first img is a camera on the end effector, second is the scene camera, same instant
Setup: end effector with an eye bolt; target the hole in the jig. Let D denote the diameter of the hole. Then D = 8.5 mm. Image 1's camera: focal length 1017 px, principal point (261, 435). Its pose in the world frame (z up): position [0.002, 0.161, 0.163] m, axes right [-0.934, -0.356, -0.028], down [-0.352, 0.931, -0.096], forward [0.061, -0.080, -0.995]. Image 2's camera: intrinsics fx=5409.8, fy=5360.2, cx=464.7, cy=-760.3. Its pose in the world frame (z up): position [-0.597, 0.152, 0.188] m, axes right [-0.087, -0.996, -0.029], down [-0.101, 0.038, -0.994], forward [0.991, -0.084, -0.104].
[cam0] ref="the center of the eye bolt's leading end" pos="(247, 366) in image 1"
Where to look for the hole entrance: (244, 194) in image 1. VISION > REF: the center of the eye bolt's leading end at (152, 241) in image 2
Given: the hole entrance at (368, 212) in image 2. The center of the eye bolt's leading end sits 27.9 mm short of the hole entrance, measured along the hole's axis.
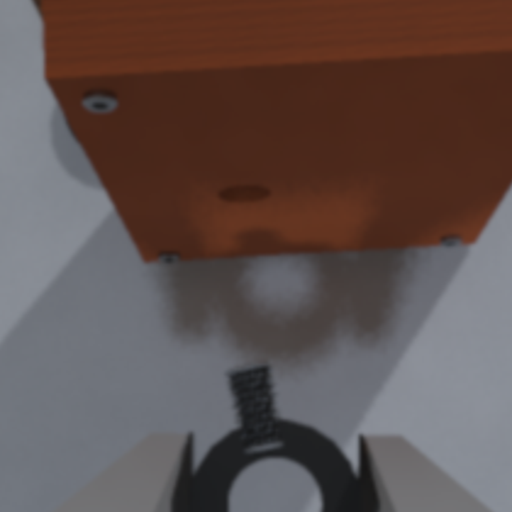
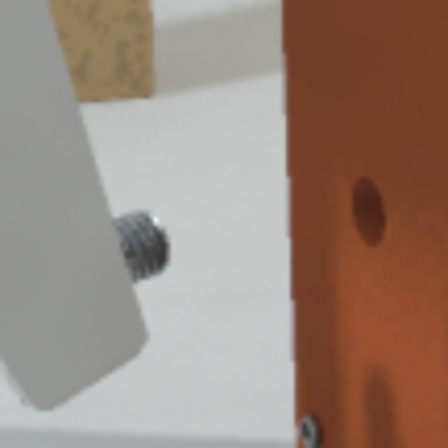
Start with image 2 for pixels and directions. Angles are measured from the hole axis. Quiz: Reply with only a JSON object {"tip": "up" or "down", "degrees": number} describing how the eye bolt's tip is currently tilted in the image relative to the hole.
{"tip": "up", "degrees": 7}
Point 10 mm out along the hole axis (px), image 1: (247, 255)
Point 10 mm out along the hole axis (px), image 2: (293, 225)
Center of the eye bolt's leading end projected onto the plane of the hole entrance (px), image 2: (365, 203)
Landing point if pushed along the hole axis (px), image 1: (239, 192)
